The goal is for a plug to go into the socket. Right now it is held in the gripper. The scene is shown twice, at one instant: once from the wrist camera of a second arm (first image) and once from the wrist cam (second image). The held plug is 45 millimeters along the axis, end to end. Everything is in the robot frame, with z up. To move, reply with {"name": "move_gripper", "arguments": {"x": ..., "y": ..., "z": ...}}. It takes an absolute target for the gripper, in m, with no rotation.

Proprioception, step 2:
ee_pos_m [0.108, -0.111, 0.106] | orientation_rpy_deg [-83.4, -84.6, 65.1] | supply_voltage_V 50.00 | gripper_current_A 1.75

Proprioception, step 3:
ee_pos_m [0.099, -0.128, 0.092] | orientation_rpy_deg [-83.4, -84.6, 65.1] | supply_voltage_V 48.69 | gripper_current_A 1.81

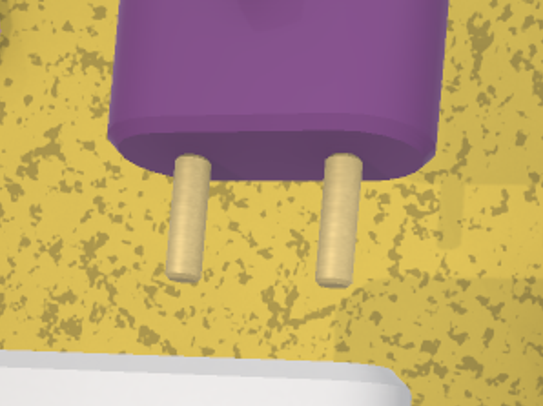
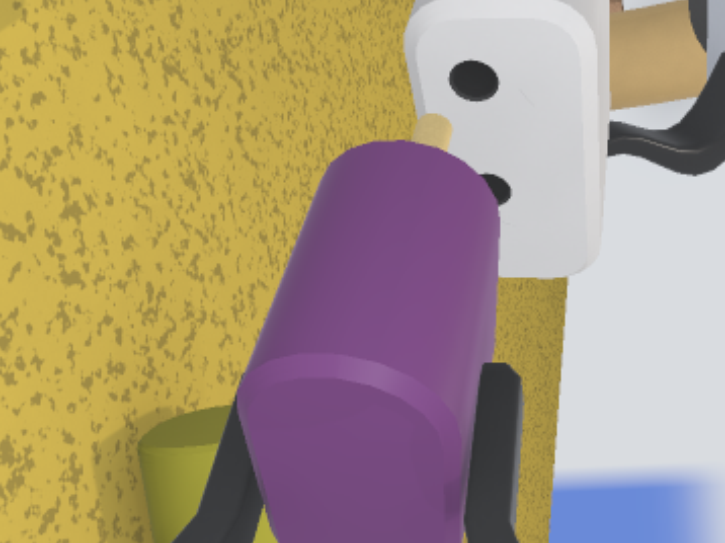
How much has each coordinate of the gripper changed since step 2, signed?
[-0.009, -0.017, -0.014]

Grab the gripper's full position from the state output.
[0.099, -0.128, 0.092]
